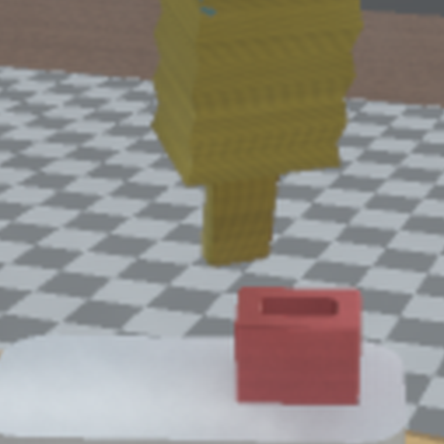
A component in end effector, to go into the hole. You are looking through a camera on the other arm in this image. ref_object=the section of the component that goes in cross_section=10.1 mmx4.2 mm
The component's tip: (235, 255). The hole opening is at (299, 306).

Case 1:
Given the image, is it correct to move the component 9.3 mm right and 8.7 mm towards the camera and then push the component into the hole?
No. Tilt the component's back end 5.5 deg left and 10.4 deg away from the camera, pivoting on its leading end. Twist it 24.1 deg clockwise, as seen from its back end. Then make that move, and slide it straight in.
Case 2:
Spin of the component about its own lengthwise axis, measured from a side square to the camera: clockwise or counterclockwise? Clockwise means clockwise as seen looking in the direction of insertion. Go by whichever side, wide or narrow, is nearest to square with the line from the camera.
Counterclockwise
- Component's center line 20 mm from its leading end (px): (246, 137)
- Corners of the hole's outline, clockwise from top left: (260, 296), (338, 297), (338, 316), (258, 314)
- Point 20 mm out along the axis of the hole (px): (300, 175)
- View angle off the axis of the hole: 61.5 deg
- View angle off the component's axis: 53.3 deg
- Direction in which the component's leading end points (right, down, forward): [-0.11, 0.70, 0.71]
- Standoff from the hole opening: 3.8 mm
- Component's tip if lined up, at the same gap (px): (299, 282)
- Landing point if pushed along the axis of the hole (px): (235, 278)
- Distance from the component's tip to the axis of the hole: 12.7 mm
